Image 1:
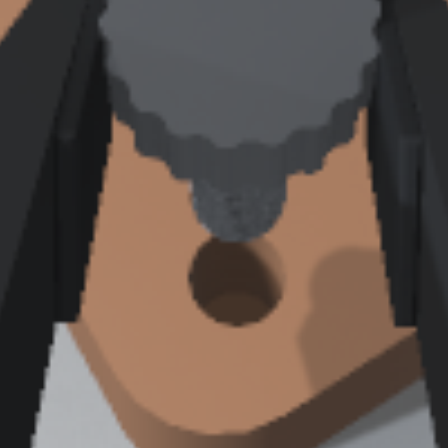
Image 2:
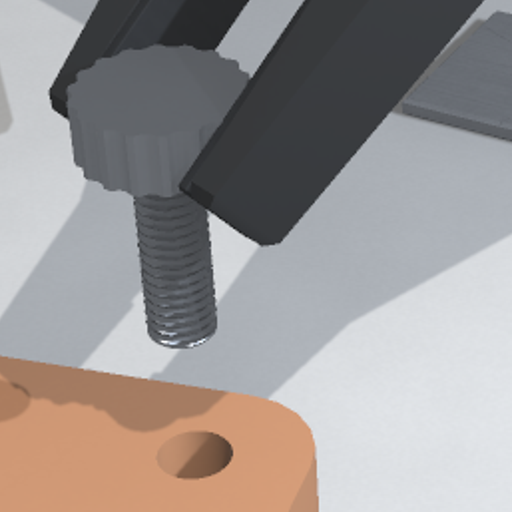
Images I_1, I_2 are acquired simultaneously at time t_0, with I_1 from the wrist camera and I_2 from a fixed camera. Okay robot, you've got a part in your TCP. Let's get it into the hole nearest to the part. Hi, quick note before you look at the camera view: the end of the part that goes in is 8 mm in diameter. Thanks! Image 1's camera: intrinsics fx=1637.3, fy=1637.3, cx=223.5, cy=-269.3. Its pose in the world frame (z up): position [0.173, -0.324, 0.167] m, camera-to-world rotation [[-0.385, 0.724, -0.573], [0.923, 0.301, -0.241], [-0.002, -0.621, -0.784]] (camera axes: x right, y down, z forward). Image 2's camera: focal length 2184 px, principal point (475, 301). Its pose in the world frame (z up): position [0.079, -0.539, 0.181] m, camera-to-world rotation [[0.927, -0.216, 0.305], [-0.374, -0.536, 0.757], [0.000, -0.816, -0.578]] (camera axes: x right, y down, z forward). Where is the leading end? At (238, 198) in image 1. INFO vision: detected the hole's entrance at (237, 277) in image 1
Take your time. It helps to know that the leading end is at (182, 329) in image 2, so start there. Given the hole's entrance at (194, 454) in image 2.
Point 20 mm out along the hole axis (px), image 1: (238, 189)
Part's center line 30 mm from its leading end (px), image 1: (239, 22)
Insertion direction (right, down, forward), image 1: [0.00, 0.62, 0.78]
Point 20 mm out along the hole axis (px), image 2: (181, 315)
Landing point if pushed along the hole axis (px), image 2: (194, 455)
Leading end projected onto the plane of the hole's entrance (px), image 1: (237, 277)

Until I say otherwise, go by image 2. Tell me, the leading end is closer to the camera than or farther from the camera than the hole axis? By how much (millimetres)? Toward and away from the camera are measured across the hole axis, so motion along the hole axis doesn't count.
0.0 mm
